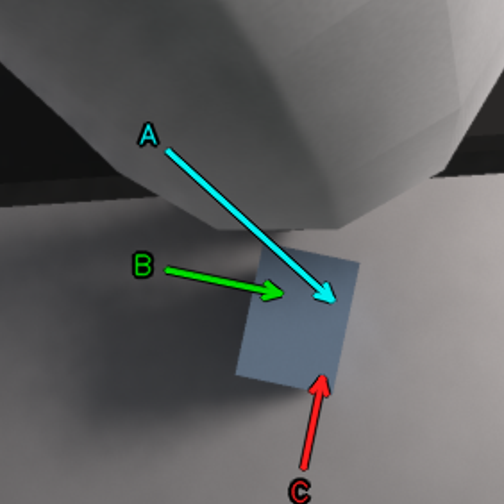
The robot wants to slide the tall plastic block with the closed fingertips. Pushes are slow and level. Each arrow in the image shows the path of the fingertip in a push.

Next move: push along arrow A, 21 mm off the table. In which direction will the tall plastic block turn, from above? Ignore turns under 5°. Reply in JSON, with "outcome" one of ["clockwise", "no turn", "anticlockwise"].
{"outcome": "clockwise"}
